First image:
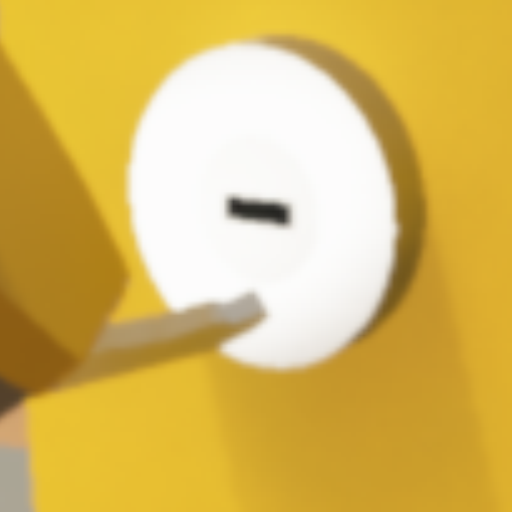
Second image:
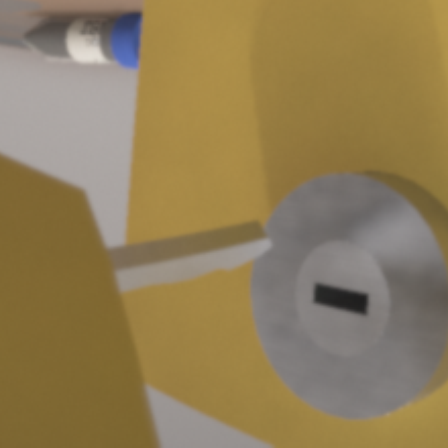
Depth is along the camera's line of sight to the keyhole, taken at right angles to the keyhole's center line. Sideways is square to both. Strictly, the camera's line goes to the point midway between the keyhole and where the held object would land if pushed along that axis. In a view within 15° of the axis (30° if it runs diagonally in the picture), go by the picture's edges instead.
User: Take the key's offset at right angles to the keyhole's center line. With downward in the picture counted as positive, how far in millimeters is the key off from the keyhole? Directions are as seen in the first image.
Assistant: +8.4 mm
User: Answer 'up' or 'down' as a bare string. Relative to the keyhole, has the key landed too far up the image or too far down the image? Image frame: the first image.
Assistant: down
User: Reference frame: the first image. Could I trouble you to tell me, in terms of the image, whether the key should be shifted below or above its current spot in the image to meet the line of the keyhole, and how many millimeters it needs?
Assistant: Above, 8.4 mm
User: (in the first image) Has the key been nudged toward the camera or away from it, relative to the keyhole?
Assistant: Toward it
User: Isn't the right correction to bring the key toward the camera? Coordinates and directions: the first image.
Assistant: No
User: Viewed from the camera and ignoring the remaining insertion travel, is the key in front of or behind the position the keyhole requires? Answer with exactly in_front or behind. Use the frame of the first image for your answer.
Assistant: in_front
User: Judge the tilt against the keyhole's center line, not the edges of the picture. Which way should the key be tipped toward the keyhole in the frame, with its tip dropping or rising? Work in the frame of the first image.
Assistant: rising
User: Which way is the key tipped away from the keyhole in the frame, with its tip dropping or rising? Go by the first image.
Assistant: dropping
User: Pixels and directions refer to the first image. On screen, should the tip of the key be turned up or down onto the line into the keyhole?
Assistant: up
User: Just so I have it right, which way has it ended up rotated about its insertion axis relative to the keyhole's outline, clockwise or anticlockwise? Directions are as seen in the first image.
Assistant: Anticlockwise
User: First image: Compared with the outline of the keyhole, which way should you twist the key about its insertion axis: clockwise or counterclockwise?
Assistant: Twist it clockwise.
